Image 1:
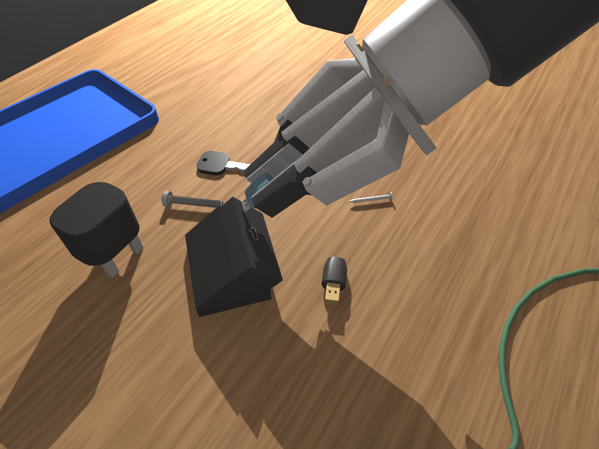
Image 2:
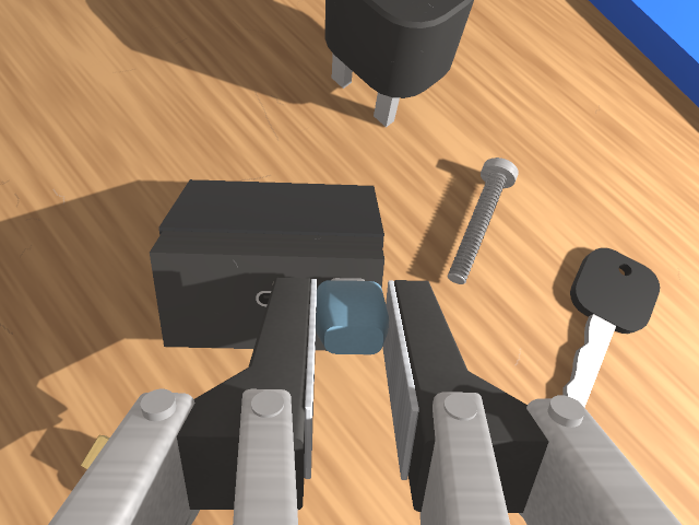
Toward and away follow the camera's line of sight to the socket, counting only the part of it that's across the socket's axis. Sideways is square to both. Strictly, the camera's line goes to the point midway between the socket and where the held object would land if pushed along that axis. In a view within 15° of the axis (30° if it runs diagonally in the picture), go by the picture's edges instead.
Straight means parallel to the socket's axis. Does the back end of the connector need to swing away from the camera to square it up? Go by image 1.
Yes
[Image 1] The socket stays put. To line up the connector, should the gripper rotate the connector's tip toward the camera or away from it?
Rotate the tip 5° toward the camera.
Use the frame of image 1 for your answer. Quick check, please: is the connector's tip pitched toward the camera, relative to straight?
No
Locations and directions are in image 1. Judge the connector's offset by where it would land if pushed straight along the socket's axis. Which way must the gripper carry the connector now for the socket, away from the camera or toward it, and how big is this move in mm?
Toward the camera, 7.5 mm.
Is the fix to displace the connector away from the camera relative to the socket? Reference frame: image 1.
No
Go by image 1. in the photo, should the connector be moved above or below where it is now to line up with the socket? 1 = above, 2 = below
2
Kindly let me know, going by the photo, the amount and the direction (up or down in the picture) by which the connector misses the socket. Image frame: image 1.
Up, 16.6 mm
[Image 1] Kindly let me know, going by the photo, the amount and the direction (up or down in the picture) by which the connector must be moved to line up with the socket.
Down, 16.6 mm
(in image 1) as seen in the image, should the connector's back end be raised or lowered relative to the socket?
it should be lowered.
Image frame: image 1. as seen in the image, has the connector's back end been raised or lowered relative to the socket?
it's been raised.
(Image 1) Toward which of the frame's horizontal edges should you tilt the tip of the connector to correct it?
Toward the top edge
